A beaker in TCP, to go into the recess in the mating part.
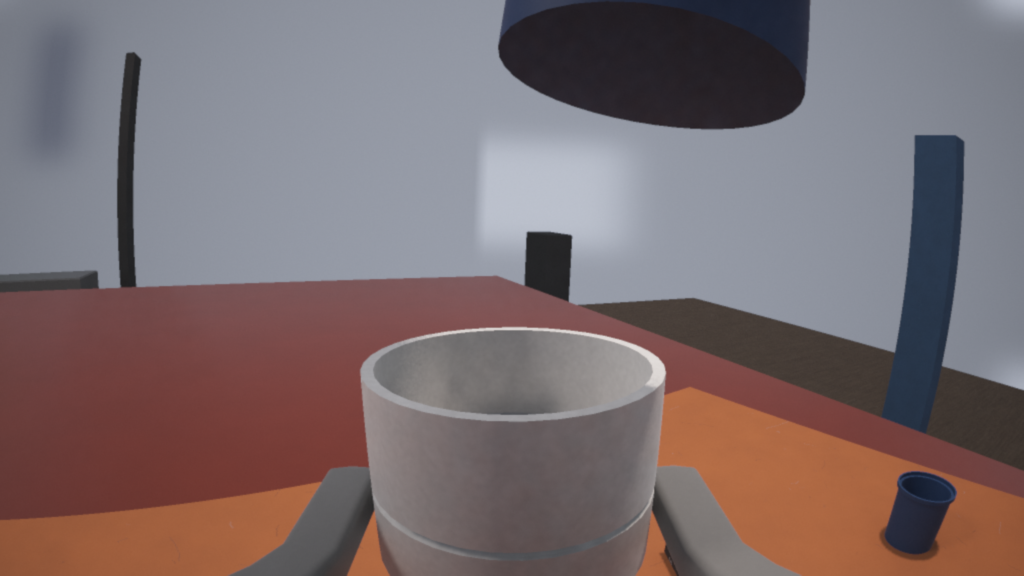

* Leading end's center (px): (650, 79)
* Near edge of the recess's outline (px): (490, 414)
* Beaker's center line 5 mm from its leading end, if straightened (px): (648, 28)
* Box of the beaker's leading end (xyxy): [498, 1, 804, 129]
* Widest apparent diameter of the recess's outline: 280 px
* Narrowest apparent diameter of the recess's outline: 85 px
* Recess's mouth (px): (512, 361)
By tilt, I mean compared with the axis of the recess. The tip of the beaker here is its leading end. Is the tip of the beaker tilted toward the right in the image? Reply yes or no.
no
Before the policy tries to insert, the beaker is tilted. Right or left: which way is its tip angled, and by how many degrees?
Left, 9 degrees
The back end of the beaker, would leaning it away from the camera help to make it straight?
No
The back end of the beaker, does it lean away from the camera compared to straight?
Yes
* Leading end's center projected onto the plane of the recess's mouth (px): (643, 390)
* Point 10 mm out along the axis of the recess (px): (512, 272)
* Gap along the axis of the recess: 28.8 mm
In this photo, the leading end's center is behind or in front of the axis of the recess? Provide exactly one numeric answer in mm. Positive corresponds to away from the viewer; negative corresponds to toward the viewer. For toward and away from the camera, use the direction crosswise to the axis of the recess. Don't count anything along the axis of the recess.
-8.4
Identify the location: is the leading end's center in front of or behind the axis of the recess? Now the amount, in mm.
In front, 8.4 mm
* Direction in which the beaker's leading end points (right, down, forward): [-0.17, 0.98, 0.05]
